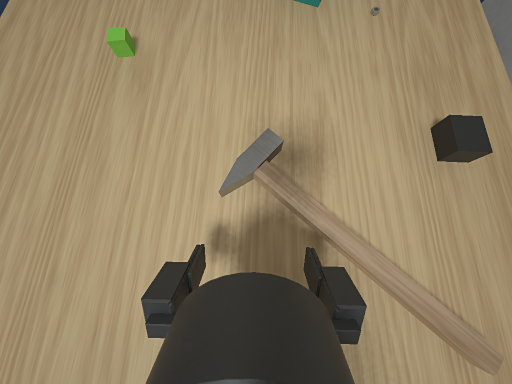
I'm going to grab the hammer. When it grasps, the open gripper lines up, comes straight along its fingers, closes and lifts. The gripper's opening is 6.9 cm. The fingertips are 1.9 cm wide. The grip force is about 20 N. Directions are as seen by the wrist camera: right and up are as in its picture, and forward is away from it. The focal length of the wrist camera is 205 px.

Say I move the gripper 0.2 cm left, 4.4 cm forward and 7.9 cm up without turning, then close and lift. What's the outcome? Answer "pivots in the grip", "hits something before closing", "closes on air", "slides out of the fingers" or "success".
closes on air
